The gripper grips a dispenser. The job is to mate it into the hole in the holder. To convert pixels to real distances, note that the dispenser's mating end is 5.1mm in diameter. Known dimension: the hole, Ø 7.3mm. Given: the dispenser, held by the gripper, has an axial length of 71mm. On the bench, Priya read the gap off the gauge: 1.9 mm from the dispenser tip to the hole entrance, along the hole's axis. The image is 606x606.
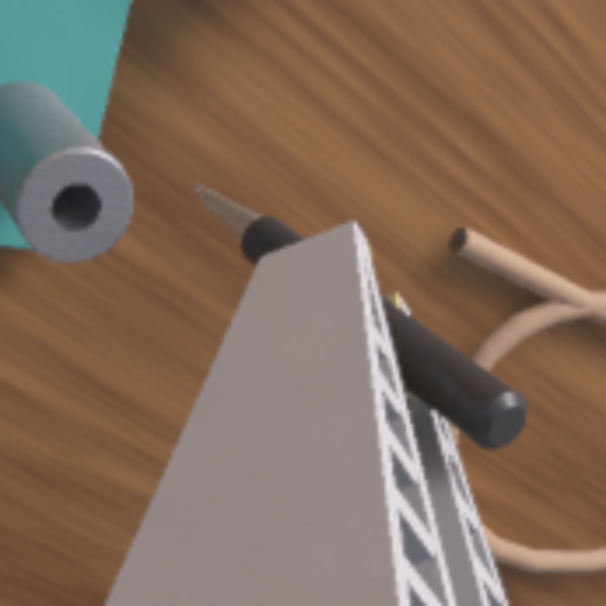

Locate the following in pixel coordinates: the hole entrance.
[76, 207]
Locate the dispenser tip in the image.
[195, 186]
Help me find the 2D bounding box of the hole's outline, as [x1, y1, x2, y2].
[51, 183, 101, 231]
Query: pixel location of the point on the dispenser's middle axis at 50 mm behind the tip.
[392, 339]
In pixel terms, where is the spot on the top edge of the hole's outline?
[74, 183]
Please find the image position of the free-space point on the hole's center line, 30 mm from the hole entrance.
[141, 292]
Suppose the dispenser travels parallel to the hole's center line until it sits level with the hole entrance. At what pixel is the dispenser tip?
[191, 182]
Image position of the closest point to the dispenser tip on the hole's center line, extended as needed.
[80, 212]
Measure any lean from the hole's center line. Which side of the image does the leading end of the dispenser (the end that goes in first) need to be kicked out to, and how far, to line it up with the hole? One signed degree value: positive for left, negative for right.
-6°
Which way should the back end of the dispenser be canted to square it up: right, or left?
It should be canted left.
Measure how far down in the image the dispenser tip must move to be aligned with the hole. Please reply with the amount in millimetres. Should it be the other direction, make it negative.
1.1
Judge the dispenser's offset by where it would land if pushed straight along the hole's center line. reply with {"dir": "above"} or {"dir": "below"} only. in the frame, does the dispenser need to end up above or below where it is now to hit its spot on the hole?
{"dir": "below"}
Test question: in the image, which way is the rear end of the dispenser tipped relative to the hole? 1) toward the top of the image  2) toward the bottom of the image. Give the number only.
2
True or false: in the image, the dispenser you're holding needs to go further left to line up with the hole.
True
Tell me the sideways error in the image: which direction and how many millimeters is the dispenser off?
Right, 17.2 mm
